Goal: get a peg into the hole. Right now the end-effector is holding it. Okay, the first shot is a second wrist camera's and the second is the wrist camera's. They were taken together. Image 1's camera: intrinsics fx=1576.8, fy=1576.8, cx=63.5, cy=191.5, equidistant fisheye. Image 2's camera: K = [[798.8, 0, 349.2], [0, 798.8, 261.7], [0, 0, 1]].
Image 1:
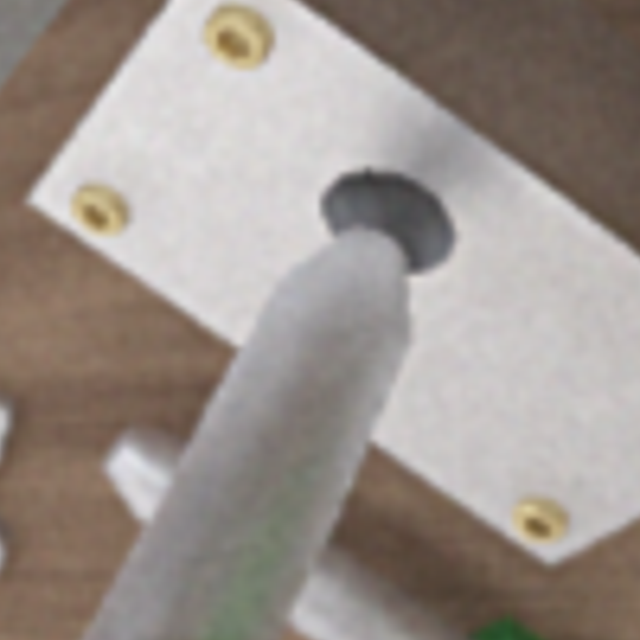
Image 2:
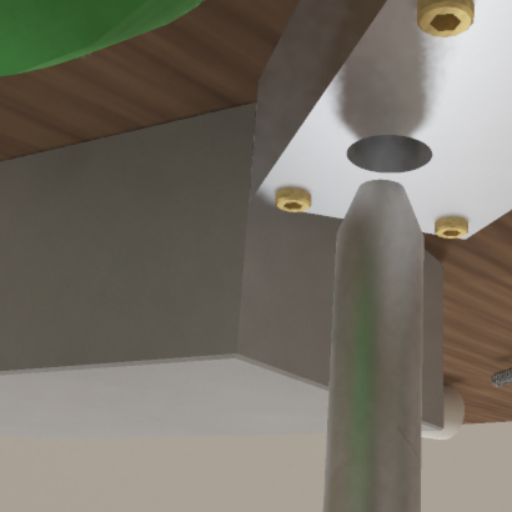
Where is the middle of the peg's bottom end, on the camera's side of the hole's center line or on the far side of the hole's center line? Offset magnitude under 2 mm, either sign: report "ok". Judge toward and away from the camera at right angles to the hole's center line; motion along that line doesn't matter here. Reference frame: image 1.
ok

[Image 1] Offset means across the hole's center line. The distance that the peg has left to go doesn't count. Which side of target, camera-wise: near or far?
Near.

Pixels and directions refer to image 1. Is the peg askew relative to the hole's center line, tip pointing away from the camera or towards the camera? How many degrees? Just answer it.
0°

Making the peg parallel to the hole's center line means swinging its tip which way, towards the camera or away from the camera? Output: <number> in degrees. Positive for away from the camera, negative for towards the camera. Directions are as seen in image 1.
0
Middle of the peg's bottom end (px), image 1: (369, 257)
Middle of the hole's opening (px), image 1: (387, 223)
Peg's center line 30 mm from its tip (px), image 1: (220, 567)
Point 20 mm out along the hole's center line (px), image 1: (299, 410)
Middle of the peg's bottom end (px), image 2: (381, 189)
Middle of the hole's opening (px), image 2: (389, 155)
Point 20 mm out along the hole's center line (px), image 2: (386, 300)
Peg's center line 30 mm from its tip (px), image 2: (374, 421)
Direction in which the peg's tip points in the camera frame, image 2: [0.04, -0.95, 0.32]
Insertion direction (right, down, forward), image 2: [0.03, -0.95, 0.32]
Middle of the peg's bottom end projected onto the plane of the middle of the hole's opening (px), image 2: (382, 155)
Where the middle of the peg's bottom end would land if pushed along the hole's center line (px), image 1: (389, 215)
